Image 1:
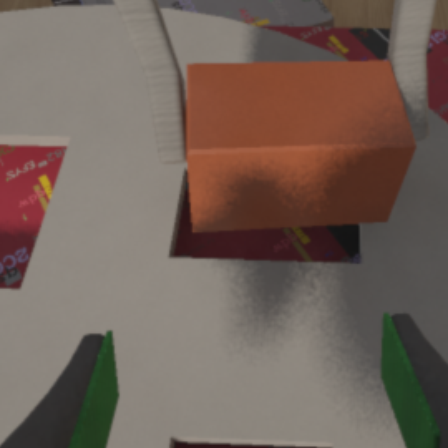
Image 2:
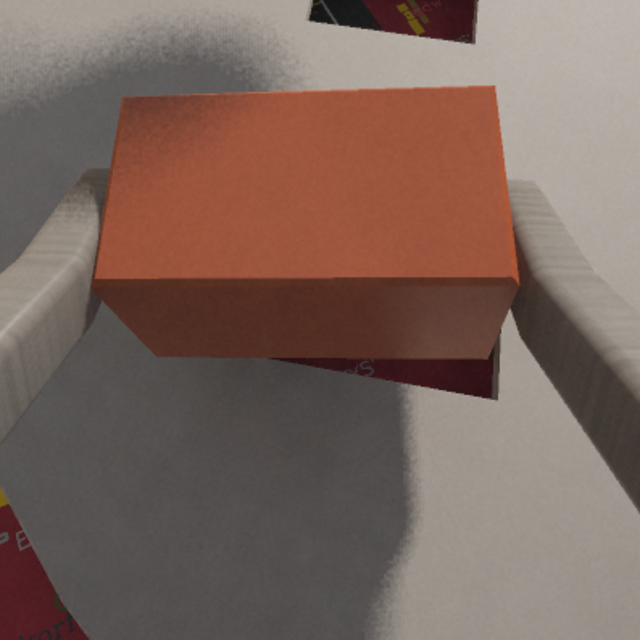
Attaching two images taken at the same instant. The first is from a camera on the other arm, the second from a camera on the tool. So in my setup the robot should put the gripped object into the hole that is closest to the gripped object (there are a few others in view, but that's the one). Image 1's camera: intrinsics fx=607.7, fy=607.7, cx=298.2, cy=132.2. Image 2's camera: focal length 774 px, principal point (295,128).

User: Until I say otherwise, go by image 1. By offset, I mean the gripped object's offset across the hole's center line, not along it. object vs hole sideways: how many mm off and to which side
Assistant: 6 mm, right
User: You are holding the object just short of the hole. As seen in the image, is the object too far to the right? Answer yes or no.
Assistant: Yes
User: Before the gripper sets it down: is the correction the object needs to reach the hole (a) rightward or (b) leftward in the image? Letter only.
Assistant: b
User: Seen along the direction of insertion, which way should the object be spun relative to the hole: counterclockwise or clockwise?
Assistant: It should be spun clockwise.
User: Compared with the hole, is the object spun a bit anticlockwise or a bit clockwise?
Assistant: anticlockwise
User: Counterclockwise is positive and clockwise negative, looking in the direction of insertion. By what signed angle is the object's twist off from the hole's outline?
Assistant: +8°
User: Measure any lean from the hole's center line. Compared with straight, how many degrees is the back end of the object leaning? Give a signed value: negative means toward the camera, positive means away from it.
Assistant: +2°
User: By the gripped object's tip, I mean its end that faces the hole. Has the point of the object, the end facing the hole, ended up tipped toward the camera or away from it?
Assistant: Toward the camera
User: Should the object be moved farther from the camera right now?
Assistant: No
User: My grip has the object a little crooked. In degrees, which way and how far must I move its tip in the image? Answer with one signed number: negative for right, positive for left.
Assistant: -6°
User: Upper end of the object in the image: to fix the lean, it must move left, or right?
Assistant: left
